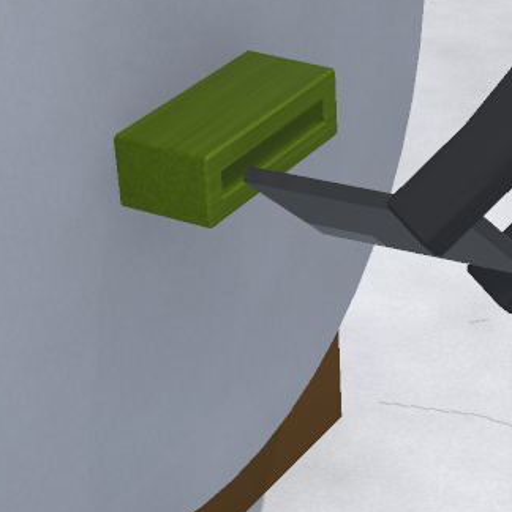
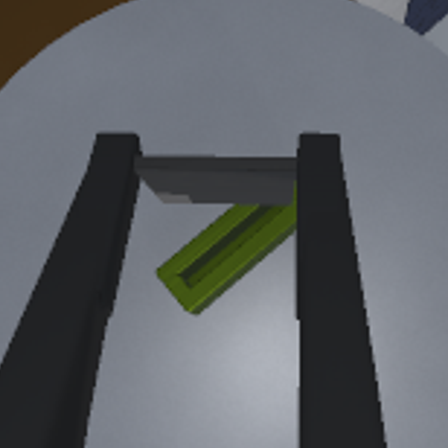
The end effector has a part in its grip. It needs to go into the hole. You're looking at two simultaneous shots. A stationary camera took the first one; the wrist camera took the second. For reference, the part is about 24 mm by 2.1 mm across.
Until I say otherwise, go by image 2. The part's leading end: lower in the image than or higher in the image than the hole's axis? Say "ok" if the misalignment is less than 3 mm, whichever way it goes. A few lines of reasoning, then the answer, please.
Leading end at (227, 198), hole at (236, 236)
Gap along the axis ≈ 3.0 mm
Pushed straight in, it lands at (228, 201)
Its miss has a component of 34.2 px up in the image
Scale that way ≈ 5.22 px/mm
Offset = 34.2 / 5.22 = 6.6 mm
Answer: higher

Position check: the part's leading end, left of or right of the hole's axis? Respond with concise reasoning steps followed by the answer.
Leading end at (227, 198), hole at (236, 236)
Gap along the axis ≈ 3.0 mm
Pushed straight in, it lands at (228, 201)
Its miss has a component of 8.7 px left
Scale that way ≈ 5.28 px/mm
Offset = 8.7 / 5.28 = 1.6 mm
Answer: left

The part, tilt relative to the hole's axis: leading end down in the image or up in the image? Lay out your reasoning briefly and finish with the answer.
Leading end at (227, 198)
30 mm back along its center line: (216, 165)
If it were straight, that would be at (213, 158)
The difference has a component of 7.0 px down in the image
At about 6.51 px/mm, that's 7.0 / 6.51 = 1.1 mm
Its rear end leans asin(1.1 / 30) = 2° that way, so its leading end points up in the image
Answer: up

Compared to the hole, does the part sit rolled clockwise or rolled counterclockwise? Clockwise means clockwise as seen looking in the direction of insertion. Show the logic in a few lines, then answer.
Across its leading end, its midline runs from (163, 197) to (291, 199)
Matched to the hole, that would run from (177, 240) to (276, 157)
So it's rolled about 42° clockwise
Answer: clockwise
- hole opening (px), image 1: (276, 145)
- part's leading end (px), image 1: (286, 201)
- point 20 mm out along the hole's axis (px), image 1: (411, 177)
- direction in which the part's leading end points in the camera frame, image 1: [-0.90, -0.21, 0.38]
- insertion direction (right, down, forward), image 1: [-0.90, -0.25, 0.36]
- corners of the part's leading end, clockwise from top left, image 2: (163, 192), (291, 194), (291, 205), (162, 203)
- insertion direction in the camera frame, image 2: [-0.01, 0.25, 0.97]
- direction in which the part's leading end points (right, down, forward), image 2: [-0.03, 0.22, 0.98]
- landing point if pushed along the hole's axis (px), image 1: (266, 196)
